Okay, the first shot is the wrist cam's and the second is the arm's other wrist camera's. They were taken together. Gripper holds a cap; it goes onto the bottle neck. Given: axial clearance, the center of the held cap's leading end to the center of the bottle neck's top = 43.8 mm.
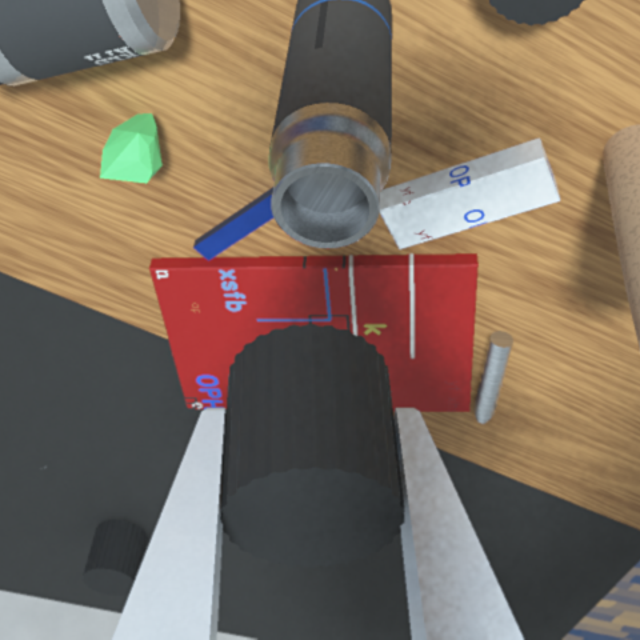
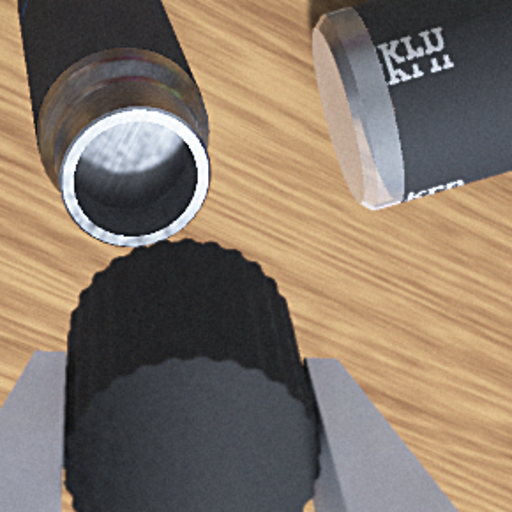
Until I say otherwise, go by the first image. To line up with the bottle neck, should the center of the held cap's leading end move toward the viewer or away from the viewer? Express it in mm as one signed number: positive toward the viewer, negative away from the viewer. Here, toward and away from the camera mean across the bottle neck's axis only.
-0.2
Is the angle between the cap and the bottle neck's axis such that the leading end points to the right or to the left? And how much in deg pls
left, 6°
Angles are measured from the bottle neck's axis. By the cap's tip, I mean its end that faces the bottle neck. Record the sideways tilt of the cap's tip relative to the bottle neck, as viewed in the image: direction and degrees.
Left, 6°
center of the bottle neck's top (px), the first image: (324, 208)
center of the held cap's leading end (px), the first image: (308, 378)
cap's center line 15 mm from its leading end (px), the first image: (310, 457)
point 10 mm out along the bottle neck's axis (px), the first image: (321, 241)
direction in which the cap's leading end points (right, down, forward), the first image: [0.00, -0.67, 0.74]
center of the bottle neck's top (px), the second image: (135, 180)
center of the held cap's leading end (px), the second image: (179, 339)
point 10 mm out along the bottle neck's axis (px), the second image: (144, 210)
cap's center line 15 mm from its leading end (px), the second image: (186, 410)
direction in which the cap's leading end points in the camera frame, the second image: [0.02, -0.53, 0.85]
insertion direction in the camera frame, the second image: [-0.08, -0.54, 0.84]
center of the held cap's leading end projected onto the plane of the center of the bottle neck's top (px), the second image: (135, 181)
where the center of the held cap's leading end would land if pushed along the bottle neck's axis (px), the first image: (324, 208)
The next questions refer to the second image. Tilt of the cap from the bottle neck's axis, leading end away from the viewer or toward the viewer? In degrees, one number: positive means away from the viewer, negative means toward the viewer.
2
